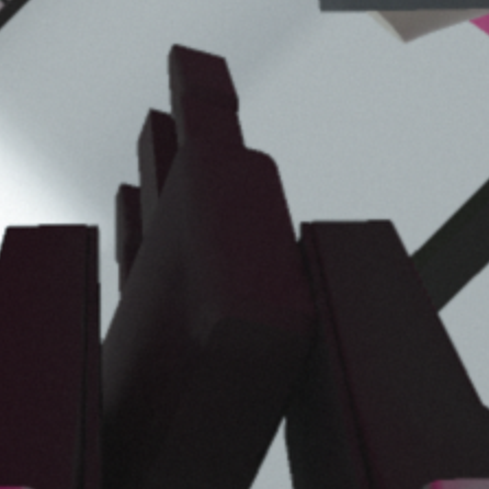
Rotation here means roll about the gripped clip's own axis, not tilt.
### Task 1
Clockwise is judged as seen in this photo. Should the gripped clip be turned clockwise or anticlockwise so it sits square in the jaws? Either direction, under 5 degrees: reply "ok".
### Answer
Anticlockwise
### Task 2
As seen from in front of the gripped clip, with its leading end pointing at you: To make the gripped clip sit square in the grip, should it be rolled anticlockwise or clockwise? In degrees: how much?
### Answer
Clockwise, 18 degrees
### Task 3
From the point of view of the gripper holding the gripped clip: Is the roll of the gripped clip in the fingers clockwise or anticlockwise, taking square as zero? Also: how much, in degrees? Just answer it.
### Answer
Clockwise, 18 degrees
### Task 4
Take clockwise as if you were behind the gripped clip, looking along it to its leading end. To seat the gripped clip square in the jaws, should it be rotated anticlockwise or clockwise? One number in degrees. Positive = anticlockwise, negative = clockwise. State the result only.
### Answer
18
